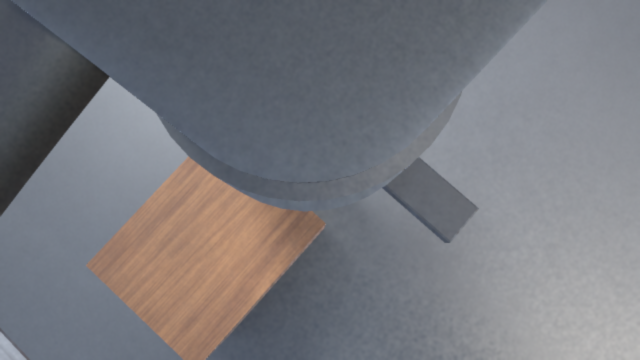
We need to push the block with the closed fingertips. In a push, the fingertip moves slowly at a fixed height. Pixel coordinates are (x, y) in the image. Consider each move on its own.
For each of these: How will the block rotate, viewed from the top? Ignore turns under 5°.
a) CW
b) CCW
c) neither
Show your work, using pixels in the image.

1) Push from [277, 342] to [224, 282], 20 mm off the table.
Center of mass: [224, 243]
Looking along the push, its line passes 14 mm left of the center of mass.
Pushing on the left turns it clockwise.
Answer: a

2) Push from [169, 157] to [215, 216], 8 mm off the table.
Center of mass: [224, 243]
Looking along the push, its line passes 1 mm left of the center of mass.
That leaves almost no lever to turn it.
Answer: c
